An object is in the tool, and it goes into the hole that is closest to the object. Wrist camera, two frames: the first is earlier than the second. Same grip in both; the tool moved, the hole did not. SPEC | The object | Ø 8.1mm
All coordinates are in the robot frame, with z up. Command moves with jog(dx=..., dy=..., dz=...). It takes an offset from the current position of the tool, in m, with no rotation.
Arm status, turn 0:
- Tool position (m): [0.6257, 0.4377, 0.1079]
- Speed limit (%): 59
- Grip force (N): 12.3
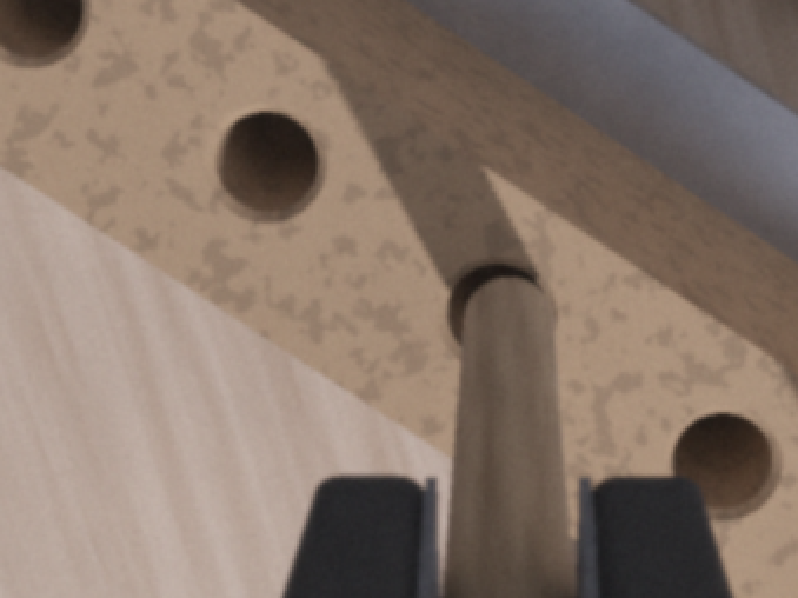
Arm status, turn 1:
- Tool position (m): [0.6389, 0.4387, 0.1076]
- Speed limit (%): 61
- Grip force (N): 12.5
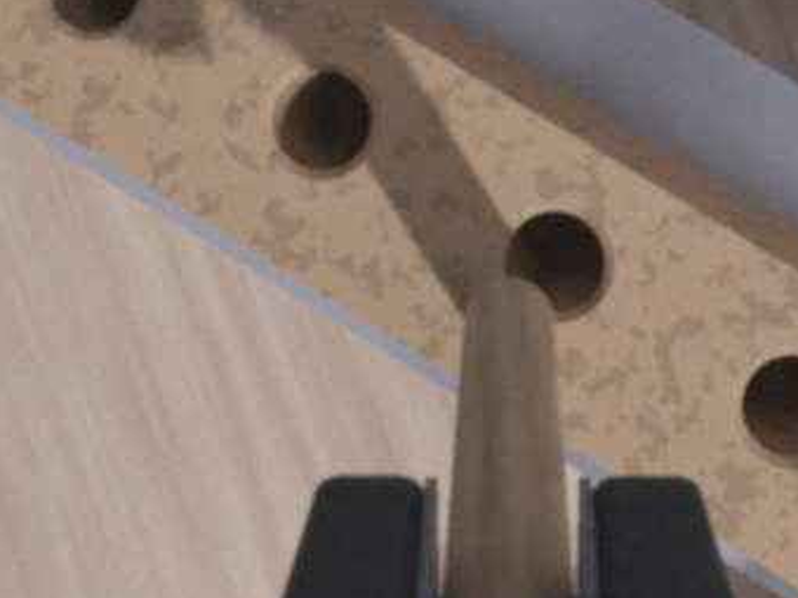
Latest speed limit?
61%
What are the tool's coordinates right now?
[0.6389, 0.4387, 0.1076]
